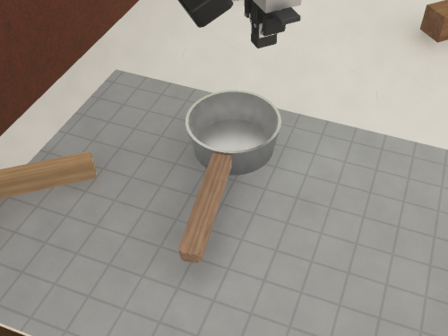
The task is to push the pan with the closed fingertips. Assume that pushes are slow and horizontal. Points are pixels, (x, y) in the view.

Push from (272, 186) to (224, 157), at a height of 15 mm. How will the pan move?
It slides, and turns clockwise by about 15° (seen from above).

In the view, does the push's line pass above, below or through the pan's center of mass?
Below it
